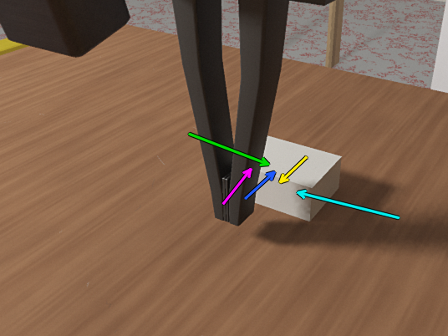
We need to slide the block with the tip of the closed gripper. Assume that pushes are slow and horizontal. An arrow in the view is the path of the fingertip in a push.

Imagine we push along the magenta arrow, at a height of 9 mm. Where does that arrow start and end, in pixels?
From (223, 203) to (250, 169)

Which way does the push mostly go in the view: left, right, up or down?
up

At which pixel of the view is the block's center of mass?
(279, 173)

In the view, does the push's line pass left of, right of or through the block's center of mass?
Left of it

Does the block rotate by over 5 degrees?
Yes
